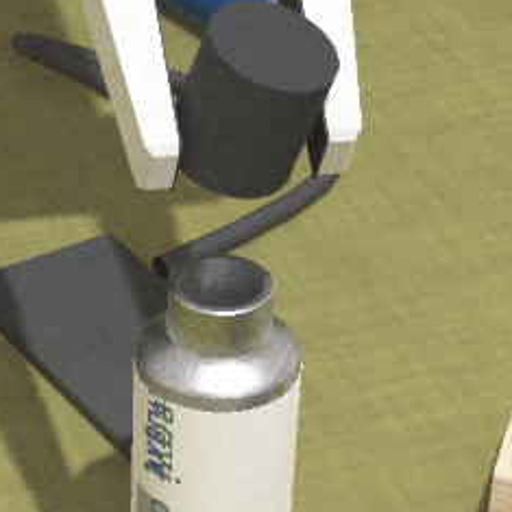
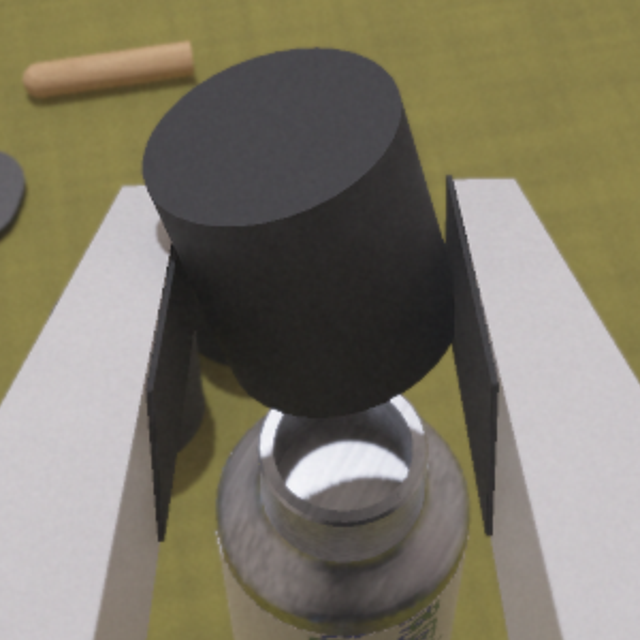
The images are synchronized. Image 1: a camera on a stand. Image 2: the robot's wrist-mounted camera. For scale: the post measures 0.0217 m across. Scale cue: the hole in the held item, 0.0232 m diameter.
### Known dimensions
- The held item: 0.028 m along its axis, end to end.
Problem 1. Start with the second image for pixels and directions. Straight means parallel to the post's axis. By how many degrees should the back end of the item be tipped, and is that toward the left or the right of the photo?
15°, toward the right.
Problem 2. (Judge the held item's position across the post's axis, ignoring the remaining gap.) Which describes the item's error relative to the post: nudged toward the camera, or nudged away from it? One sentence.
It's nudged toward the camera.
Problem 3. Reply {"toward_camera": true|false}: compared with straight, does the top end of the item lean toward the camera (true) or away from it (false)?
{"toward_camera": false}
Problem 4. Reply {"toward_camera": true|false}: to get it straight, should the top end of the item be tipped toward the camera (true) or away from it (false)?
{"toward_camera": true}
